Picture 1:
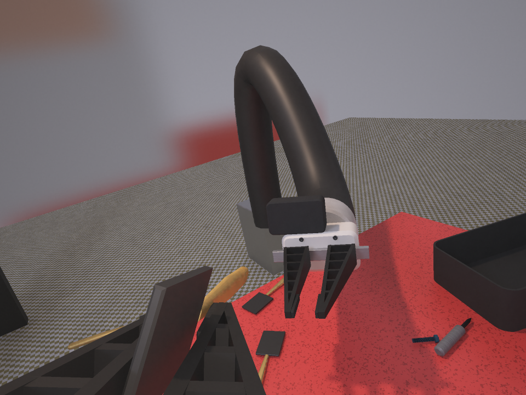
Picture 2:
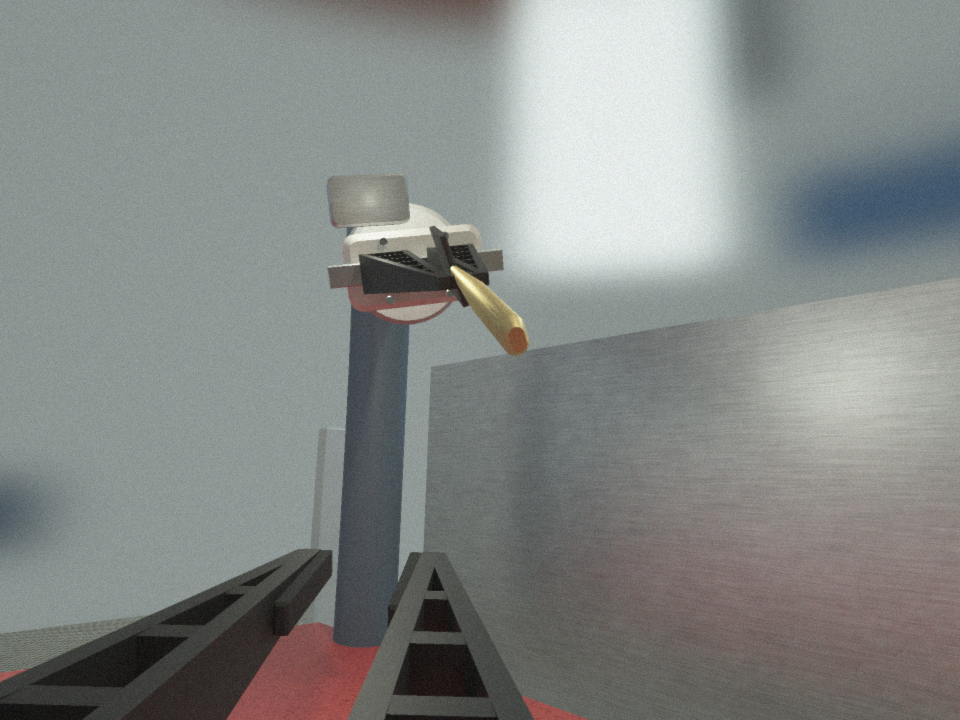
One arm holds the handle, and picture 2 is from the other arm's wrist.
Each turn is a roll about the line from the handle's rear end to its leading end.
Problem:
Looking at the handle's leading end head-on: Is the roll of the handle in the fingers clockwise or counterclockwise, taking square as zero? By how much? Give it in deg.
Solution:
counterclockwise, 14.2°

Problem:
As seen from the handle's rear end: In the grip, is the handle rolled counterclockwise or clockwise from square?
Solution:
clockwise
